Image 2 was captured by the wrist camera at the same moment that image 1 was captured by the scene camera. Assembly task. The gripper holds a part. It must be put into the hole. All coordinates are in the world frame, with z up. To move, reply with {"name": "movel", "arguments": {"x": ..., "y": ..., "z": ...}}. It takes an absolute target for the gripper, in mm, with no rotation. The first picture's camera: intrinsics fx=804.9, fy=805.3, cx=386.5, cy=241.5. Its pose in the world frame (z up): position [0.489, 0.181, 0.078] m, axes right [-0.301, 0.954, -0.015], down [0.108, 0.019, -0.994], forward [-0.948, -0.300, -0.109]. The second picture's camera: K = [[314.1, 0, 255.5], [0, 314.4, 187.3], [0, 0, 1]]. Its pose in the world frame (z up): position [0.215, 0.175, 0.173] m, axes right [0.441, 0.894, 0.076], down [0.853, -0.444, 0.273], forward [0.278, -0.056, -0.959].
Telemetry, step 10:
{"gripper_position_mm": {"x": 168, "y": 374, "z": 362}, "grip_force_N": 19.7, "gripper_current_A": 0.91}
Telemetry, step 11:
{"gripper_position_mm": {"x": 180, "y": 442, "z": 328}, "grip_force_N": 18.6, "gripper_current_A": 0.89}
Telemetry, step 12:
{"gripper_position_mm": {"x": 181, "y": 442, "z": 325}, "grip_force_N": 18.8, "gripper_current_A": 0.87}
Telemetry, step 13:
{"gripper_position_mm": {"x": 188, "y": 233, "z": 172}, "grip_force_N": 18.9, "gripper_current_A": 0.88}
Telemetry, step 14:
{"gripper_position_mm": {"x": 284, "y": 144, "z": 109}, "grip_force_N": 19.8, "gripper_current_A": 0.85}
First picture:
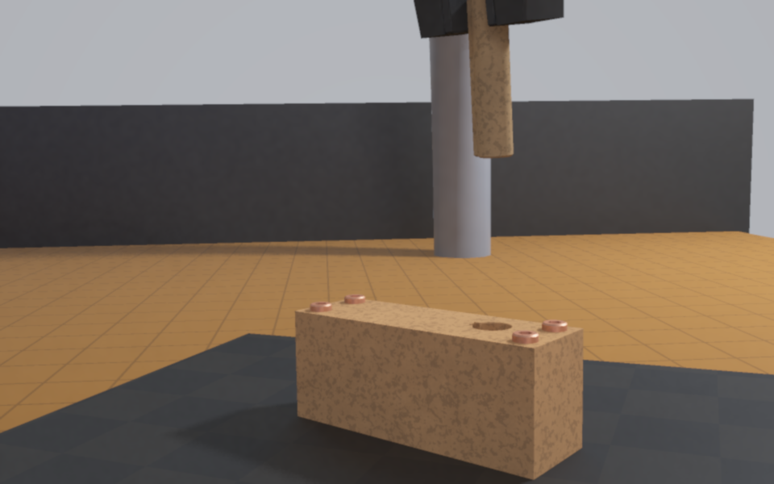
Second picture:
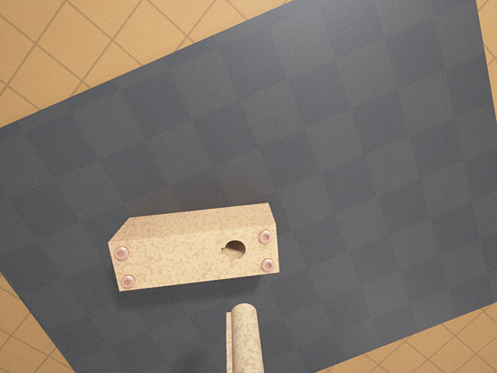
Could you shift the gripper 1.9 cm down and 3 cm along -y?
{"name": "movel", "arguments": {"x": 284, "y": 114, "z": 90}}
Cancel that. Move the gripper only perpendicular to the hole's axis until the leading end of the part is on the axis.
{"name": "movel", "arguments": {"x": 281, "y": 143, "z": 109}}
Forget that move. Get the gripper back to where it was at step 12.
{"name": "movel", "arguments": {"x": 181, "y": 442, "z": 325}}
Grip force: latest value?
19.8 N
